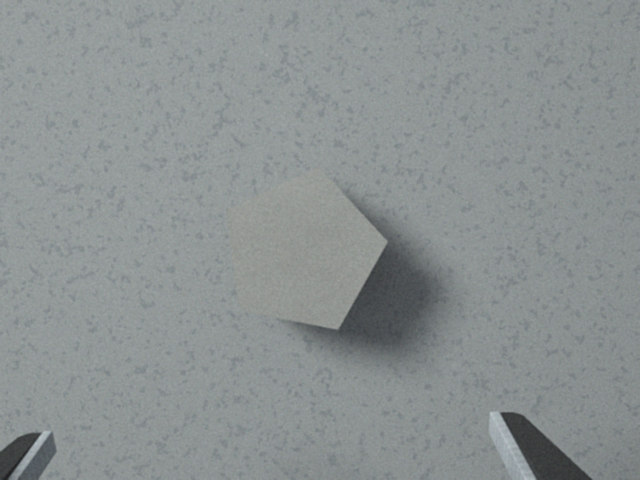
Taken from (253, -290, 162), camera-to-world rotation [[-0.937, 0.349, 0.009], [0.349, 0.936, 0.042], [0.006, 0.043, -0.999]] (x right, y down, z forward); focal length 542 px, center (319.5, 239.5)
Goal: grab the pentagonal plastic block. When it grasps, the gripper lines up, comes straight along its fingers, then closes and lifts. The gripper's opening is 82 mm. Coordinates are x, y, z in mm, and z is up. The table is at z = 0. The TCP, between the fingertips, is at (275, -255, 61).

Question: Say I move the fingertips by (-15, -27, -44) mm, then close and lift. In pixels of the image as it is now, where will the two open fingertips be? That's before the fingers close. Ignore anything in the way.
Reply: (147, 260) and (453, 247)

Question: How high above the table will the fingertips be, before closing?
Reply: 17 mm

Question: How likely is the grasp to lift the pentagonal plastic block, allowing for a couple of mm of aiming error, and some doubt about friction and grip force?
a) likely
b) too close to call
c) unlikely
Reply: a

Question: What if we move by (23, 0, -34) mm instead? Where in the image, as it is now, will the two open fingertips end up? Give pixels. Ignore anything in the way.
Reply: (36, 415) and (360, 401)
